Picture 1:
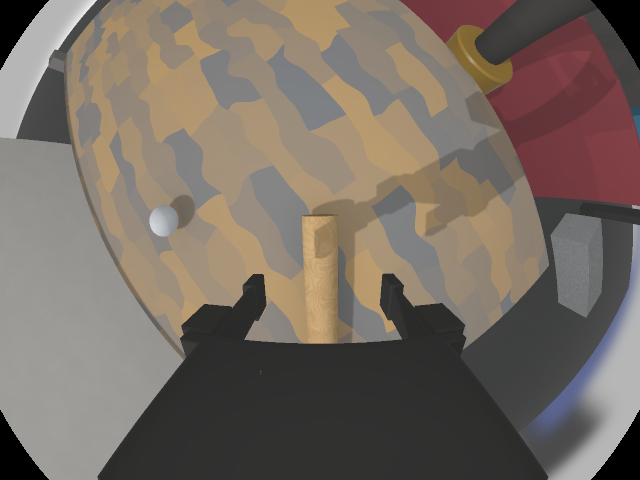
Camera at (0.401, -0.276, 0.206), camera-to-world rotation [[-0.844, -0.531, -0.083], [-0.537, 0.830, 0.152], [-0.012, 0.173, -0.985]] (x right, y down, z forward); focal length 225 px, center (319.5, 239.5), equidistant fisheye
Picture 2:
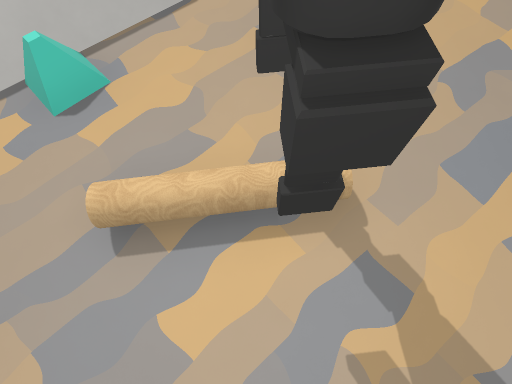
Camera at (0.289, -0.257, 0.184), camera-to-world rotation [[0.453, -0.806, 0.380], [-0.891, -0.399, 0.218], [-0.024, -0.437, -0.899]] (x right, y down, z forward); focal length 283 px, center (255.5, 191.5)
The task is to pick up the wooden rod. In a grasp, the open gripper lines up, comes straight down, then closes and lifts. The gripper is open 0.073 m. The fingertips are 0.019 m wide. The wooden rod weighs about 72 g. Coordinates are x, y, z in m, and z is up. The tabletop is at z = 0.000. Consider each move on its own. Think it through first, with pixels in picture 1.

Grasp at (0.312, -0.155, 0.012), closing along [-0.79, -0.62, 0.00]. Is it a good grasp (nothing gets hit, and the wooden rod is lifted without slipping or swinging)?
Open fingertips: (297, 350) and (366, 345)
Their height above the table: 0.012 m
Way in: clear.
The fingers overlap it by 0.019 m from their tips.
Width at the pads: 0.029 m
Once gripped, the pads press on it head-on.
Weight: about 72 g
Center of mass: (321, 304), 0.057 m horizontally from the middle of where it's gripped
The pads can hold that.
Answer: Yes.

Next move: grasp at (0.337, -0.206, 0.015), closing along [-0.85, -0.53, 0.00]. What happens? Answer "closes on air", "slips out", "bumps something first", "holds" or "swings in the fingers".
Open fingertips: (301, 303) and (378, 303)
Their height above the table: 0.015 m
Way in: clear.
The fingers overlap it by 0.015 m from their tips.
Width at the pads: 0.030 m
Once gripped, the pads press on it head-on.
Weight: about 72 g
Center of mass: (321, 304), 0.000 m horizontally from the middle of where it's gripped
The pads can hold that.
Answer: holds
